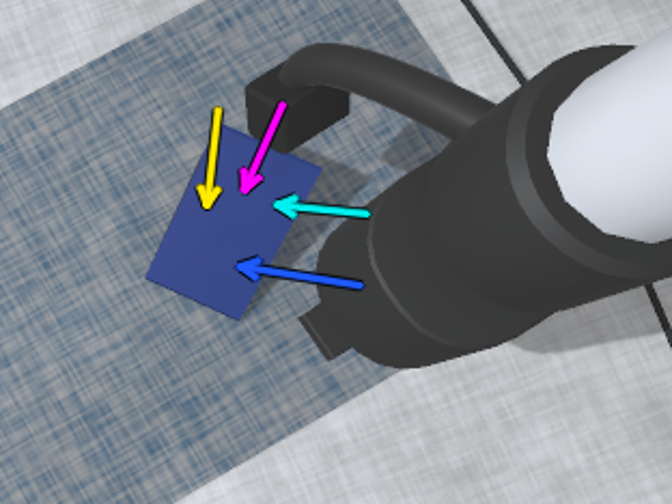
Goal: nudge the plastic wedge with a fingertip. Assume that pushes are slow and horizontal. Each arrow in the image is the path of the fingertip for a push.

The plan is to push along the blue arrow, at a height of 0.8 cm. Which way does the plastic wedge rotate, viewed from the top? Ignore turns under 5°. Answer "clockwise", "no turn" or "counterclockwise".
clockwise
